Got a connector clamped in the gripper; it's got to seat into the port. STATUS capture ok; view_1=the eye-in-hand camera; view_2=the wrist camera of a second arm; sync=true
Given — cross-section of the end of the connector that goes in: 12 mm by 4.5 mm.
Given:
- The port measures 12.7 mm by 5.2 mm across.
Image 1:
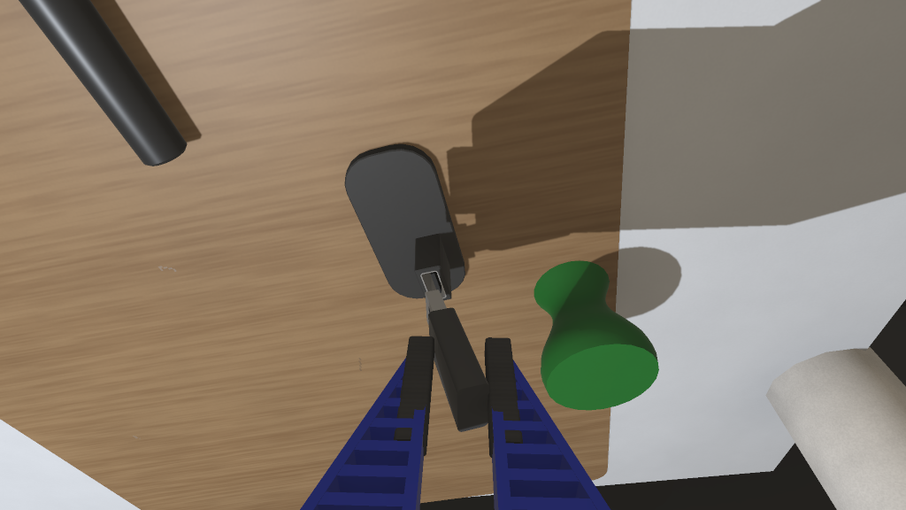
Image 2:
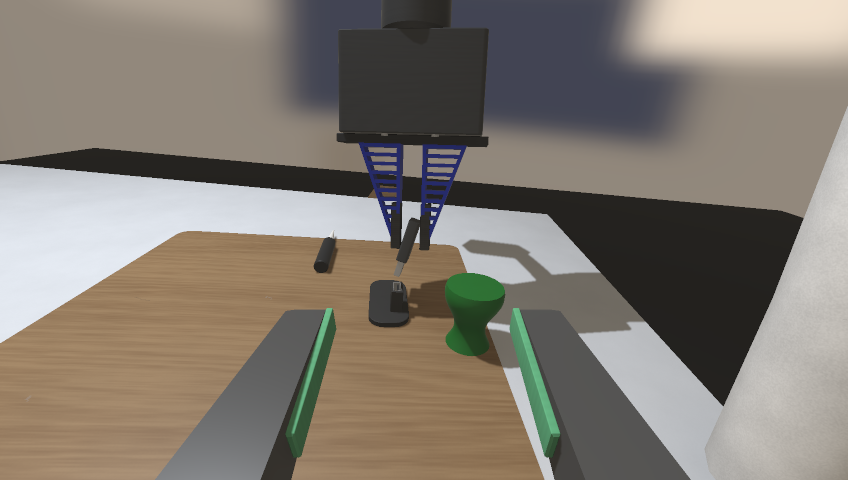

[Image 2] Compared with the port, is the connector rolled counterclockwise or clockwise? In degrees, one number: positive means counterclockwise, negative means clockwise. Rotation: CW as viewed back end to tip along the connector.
-14
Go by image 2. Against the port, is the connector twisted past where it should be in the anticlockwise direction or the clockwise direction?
clockwise
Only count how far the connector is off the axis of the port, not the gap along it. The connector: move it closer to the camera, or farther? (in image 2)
Closer
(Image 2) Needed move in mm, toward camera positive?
1.3 mm
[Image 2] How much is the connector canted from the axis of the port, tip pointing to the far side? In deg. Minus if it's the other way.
-6
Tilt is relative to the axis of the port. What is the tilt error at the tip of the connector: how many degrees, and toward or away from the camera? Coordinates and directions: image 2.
6° toward the camera
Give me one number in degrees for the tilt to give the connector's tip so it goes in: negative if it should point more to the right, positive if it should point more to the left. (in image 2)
-14°
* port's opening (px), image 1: (433, 286)
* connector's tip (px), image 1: (432, 305)
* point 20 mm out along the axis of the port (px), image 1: (434, 331)
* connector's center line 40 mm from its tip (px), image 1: (469, 398)
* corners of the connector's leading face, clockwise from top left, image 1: (424, 291), (438, 289), (439, 318), (426, 320)
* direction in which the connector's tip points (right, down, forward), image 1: [-0.27, -0.50, 0.82]
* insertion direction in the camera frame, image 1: [-0.05, -0.65, 0.76]
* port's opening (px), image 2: (397, 286)
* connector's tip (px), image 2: (397, 273)
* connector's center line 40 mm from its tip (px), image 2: (414, 224)
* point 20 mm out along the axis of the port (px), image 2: (398, 262)
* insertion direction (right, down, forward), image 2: [-0.08, 0.93, 0.35]
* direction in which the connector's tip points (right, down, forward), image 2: [-0.32, 0.92, 0.22]
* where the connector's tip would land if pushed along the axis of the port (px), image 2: (396, 285)
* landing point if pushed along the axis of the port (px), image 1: (432, 283)
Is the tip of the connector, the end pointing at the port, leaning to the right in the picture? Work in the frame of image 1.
No
